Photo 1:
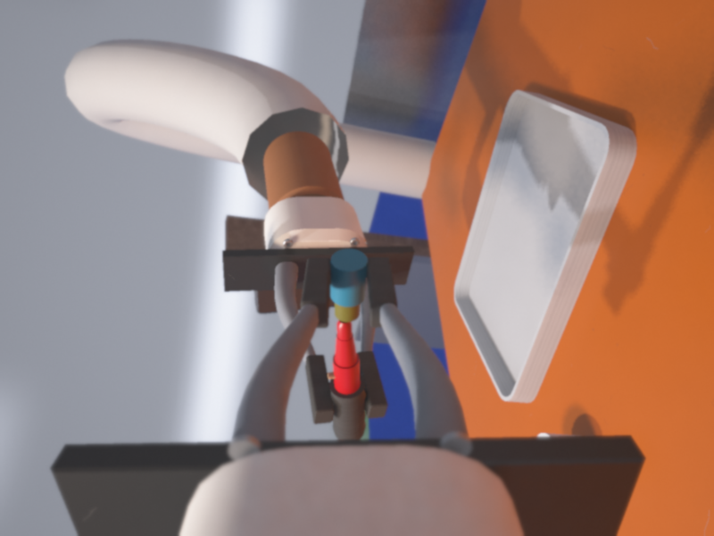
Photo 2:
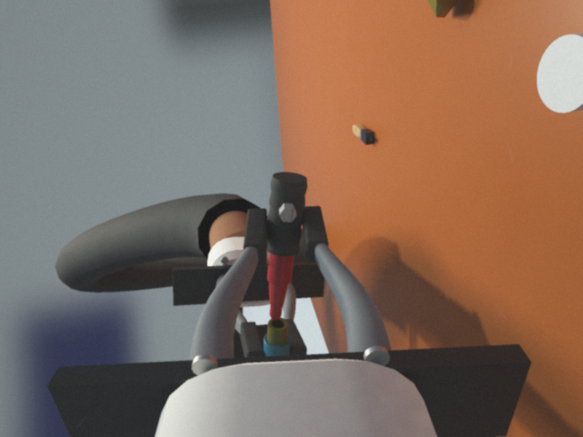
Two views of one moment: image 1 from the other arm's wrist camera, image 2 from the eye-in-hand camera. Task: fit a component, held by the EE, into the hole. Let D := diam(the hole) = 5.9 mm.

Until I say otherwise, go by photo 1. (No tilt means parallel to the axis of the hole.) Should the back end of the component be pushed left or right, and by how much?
Left, 4°
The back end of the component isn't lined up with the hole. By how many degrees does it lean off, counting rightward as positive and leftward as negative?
+4°
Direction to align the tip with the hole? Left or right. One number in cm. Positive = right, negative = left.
0.10
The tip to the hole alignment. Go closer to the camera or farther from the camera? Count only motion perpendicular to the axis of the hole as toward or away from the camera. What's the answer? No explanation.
farther
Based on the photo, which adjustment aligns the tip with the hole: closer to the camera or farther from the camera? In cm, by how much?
farther, 0.17 cm
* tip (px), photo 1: [344, 320]
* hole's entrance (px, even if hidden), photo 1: [347, 313]
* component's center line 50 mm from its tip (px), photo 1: [348, 409]
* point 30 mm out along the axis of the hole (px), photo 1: [344, 368]
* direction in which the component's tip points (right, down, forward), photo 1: [-0.02, -0.79, -0.61]
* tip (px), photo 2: [275, 318]
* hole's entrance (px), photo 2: [278, 323]
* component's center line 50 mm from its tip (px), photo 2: [286, 212]
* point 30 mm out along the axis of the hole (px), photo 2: [280, 264]
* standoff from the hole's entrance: 0.18 cm
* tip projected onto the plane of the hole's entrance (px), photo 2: [275, 321]
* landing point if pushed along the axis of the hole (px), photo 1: [344, 316]
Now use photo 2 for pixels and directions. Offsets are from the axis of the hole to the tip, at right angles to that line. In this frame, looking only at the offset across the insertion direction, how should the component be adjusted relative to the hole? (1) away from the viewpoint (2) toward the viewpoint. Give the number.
2
